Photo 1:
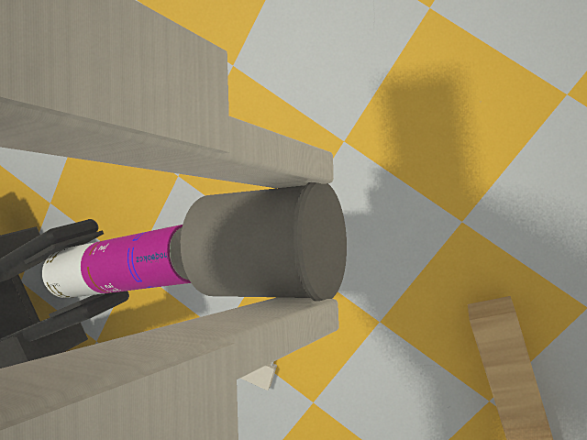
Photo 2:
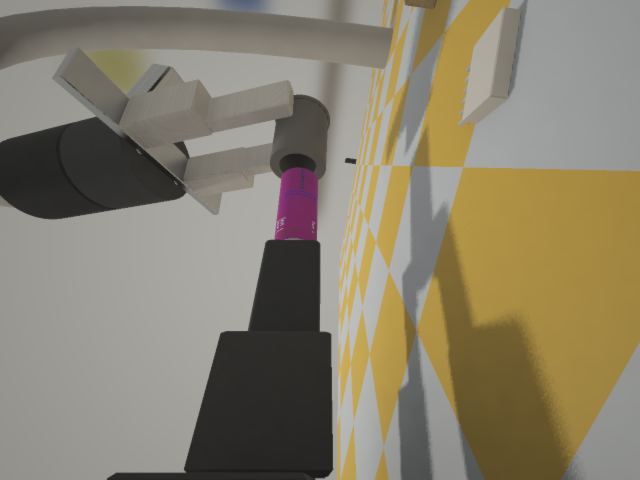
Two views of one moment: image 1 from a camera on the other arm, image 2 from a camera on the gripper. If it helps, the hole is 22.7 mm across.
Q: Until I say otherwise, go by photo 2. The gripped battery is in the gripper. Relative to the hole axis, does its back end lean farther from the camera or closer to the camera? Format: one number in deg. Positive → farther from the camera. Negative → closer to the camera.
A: -6
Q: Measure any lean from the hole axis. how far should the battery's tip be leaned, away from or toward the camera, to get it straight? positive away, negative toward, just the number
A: -6°
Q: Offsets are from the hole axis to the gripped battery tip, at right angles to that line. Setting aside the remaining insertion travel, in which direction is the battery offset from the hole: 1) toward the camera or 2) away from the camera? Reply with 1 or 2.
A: 1
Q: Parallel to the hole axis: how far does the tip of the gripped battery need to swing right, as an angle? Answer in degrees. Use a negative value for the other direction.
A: 1
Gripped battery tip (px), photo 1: (189, 253)
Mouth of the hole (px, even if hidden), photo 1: (214, 245)
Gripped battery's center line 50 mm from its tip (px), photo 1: (96, 268)
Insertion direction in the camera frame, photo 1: [0.90, -0.05, -0.42]
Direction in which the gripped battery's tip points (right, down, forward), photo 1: [0.87, -0.15, -0.47]
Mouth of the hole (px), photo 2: (298, 167)
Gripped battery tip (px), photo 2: (299, 180)
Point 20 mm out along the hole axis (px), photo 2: (295, 194)
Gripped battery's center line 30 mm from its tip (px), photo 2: (296, 223)
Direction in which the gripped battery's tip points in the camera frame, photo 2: [0.00, -0.86, 0.52]
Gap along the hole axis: 12.6 mm
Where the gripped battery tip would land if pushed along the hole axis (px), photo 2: (301, 163)
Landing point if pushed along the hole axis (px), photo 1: (219, 252)
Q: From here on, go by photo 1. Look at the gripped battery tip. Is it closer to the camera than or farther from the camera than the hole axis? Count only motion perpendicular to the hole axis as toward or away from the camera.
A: Farther
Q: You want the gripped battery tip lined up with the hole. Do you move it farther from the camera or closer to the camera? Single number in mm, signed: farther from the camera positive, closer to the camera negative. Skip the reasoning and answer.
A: -2.8
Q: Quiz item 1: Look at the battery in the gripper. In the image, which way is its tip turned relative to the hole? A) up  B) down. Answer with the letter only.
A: A
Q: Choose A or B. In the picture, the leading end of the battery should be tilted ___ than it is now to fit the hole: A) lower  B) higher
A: A
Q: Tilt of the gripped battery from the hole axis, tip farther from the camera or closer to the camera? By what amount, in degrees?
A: Closer, 3 degrees
